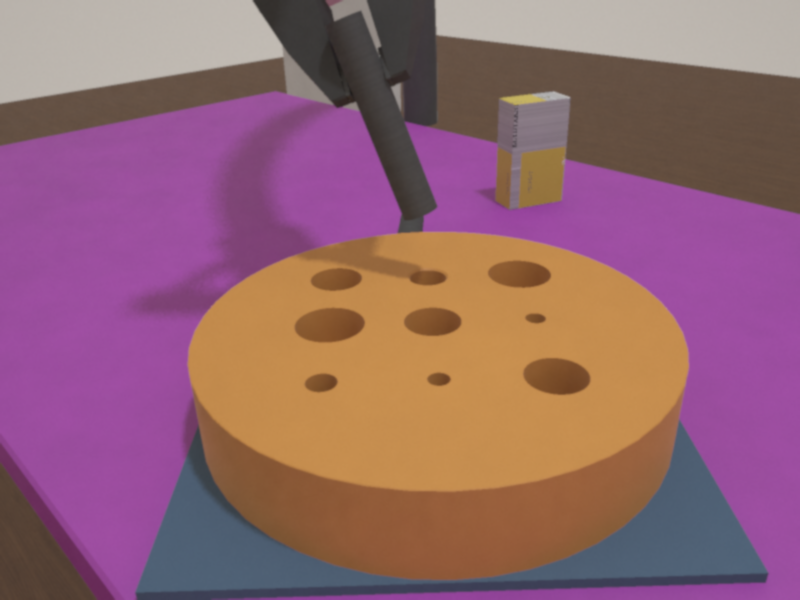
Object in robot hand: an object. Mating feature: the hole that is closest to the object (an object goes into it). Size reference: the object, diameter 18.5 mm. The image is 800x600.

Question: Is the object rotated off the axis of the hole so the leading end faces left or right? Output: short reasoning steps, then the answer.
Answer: Leading end at (420, 212)
50 mm back along its center line: (383, 119)
If it were straight, that would be at (419, 114)
The difference has a component of 36.4 px left
At about 2.07 px/mm, that's 36.4 / 2.07 = 17.6 mm
Its upper end leans asin(17.6 / 50) = 21° that way, so its leading end points right
Final answer: right
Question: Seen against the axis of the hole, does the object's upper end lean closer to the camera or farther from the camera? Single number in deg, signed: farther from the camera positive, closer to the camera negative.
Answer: 7
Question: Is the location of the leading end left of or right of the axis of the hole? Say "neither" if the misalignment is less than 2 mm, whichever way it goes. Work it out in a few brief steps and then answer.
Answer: Leading end at (420, 212), hole at (427, 276)
Gap along the axis ≈ 36.2 mm
Pushed straight in, it lands at (421, 276)
Its miss has a component of 6.3 px left
Scale that way ≈ 1.87 px/mm
Offset = 6.3 / 1.87 = 3.4 mm
Final answer: left
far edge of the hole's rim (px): (427, 268)
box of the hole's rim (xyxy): [409, 268, 446, 284]
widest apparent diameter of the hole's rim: 37 px
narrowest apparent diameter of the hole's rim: 16 px
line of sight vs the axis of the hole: 64°
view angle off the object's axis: 77°
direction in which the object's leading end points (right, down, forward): [0.37, 0.87, 0.33]
